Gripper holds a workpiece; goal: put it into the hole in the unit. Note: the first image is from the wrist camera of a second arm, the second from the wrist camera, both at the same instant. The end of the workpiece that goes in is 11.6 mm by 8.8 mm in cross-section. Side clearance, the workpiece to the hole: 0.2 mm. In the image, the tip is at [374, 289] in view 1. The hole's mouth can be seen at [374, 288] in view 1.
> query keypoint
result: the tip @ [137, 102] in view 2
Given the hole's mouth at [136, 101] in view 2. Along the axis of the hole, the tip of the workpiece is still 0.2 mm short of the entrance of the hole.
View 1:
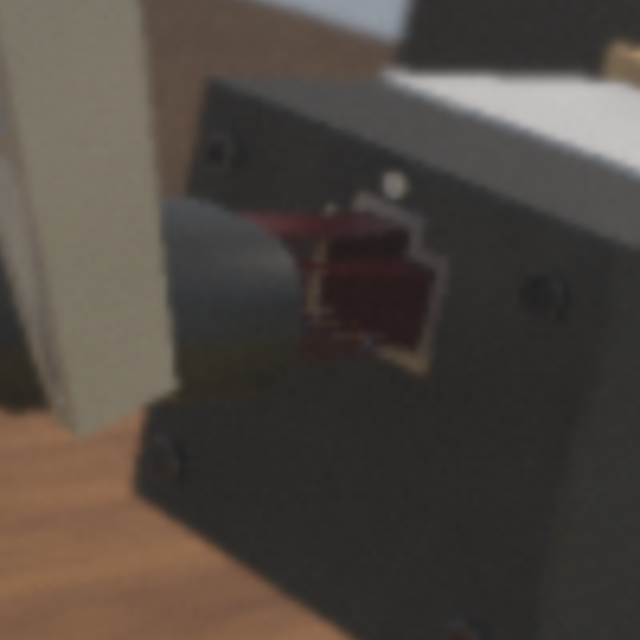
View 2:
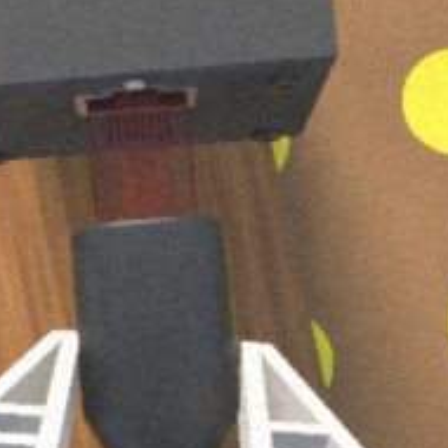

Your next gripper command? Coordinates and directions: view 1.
It's lined up and straight, so push it straight in.
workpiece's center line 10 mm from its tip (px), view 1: [278, 293]
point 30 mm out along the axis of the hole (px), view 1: [64, 302]
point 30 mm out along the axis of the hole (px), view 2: [156, 352]
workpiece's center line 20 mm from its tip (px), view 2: [150, 268]
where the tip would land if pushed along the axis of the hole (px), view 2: [137, 101]
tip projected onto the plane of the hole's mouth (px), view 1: [375, 288]
